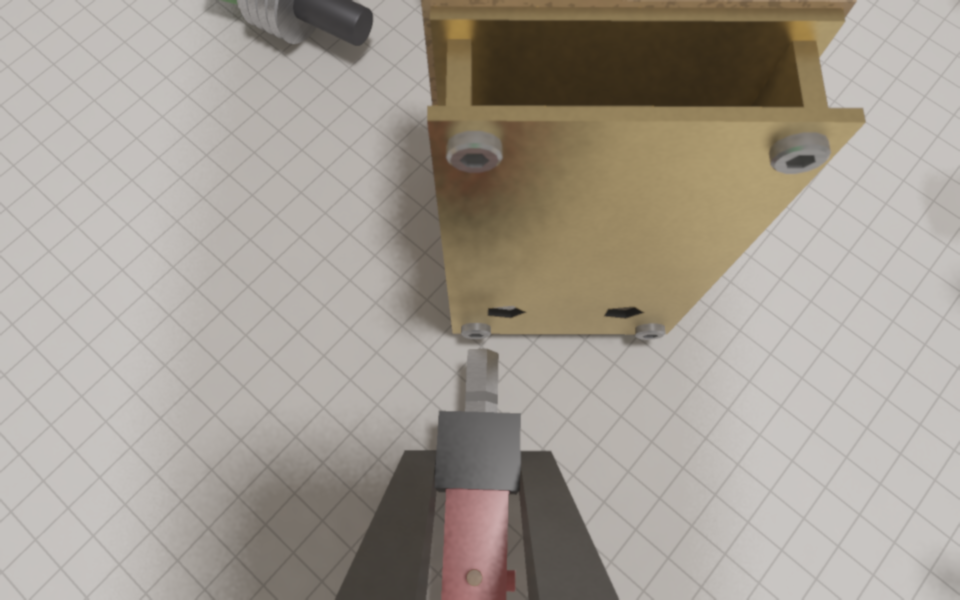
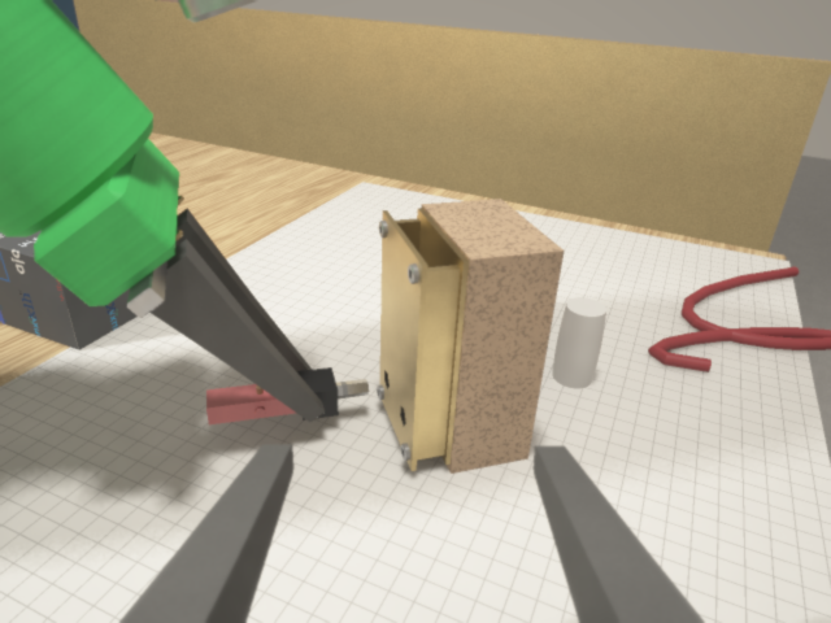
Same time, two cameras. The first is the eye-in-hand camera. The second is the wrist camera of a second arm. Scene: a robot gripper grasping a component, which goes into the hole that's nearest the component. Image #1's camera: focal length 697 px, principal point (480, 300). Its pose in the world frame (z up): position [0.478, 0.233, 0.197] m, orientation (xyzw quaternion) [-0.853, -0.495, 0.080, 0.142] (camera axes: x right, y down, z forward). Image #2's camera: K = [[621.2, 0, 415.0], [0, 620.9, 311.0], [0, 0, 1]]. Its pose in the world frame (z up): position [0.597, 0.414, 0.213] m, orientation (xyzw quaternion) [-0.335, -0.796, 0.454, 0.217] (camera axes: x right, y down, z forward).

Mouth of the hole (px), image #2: (386, 379)
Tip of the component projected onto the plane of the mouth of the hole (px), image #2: (383, 384)
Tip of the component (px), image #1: (481, 352)
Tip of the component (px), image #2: (367, 386)
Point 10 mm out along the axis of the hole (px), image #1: (505, 357)
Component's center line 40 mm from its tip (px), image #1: (475, 545)
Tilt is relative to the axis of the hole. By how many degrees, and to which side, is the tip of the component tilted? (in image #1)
1.6° to the right
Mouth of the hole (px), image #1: (505, 312)
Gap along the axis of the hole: 7.2 mm
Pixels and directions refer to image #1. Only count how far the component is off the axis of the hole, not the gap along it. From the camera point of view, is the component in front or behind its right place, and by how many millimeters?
Behind, 6.1 mm
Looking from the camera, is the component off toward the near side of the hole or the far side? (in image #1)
Far side
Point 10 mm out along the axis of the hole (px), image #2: (364, 383)
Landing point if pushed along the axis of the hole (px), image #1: (481, 320)
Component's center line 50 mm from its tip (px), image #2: (250, 401)
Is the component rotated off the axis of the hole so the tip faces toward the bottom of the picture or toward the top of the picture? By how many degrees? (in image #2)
Down, 1.1°
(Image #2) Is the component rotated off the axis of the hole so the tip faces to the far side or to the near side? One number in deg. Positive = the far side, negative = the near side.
-1.1
